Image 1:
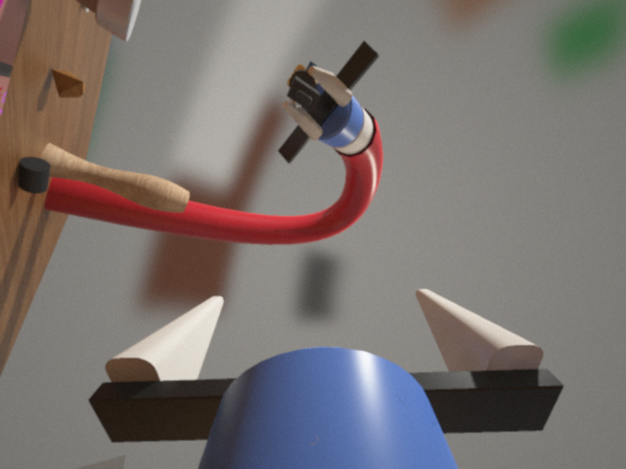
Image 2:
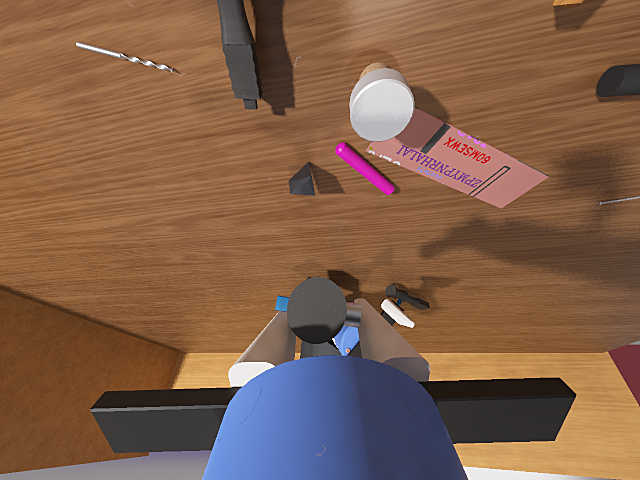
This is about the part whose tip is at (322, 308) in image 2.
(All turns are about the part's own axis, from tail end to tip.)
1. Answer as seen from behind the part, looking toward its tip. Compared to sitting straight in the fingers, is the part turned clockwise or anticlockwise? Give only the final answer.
clockwise
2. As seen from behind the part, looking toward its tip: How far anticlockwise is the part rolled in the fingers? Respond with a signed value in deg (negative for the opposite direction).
-11
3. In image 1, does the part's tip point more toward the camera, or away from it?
toward
